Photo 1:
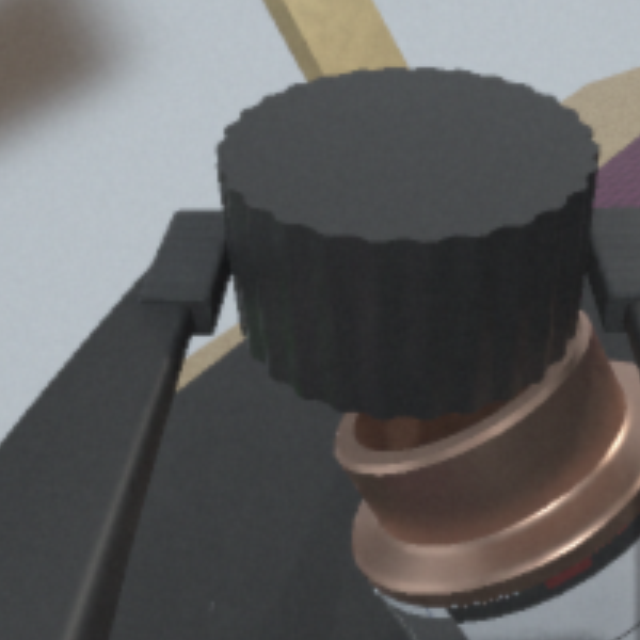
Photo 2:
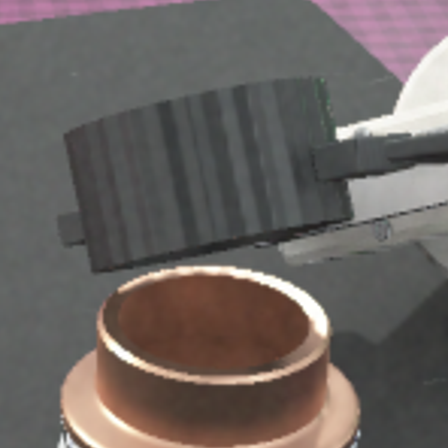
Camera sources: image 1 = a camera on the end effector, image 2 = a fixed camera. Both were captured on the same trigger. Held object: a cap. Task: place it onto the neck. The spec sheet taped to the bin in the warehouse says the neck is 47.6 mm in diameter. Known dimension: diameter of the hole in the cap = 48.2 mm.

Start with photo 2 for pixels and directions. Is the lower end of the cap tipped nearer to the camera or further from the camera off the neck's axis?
Nearer
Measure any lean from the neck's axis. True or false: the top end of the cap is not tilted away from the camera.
False
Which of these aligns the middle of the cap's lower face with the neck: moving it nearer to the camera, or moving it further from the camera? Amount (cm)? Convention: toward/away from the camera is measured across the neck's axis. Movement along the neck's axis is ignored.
Nearer, 0.15 cm
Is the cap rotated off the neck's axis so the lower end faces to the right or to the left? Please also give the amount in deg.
Right, 15°
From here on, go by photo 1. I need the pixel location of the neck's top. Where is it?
(456, 377)
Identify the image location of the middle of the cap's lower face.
(408, 299)
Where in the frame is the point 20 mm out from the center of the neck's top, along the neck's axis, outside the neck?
(398, 275)
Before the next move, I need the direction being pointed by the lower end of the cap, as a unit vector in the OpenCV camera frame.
[0.01, 0.87, 0.49]
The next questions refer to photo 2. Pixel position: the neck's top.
(213, 319)
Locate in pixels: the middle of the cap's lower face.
(222, 246)
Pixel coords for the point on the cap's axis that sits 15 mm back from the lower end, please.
(207, 173)
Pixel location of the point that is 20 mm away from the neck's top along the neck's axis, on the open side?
(218, 233)
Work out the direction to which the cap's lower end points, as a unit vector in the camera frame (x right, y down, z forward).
[0.20, 0.98, -0.04]
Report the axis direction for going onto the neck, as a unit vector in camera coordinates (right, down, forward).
[0.02, 0.87, 0.49]
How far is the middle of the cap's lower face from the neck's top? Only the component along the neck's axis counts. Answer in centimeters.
1.63 cm
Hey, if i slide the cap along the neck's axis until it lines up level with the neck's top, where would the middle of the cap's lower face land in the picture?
(218, 316)
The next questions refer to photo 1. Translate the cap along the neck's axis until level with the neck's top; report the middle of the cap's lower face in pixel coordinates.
(456, 382)
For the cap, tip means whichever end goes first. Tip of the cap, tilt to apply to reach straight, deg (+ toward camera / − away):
25°
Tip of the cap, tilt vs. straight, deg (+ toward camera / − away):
-25°
